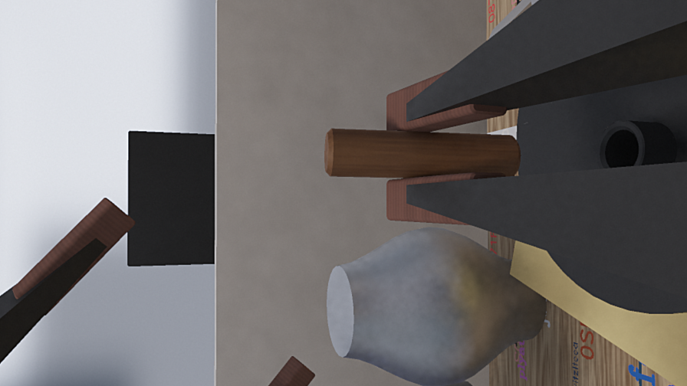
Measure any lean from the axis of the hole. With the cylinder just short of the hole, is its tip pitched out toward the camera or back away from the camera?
Out toward the camera
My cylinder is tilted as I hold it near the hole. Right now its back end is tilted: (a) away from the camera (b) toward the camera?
a
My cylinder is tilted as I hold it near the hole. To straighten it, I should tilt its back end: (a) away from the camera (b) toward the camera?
b
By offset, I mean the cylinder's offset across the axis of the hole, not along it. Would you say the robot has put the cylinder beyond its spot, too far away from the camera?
No
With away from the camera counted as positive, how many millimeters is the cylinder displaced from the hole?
-2.2 mm
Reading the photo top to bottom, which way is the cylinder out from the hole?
Toward the bottom
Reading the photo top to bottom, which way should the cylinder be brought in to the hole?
Toward the top
